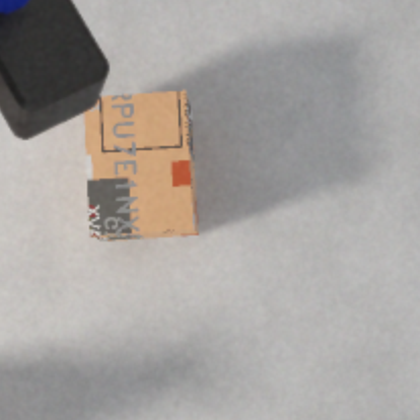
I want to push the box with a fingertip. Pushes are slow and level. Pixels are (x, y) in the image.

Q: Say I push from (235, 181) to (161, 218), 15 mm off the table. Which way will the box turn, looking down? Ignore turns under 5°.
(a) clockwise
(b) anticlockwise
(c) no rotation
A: a
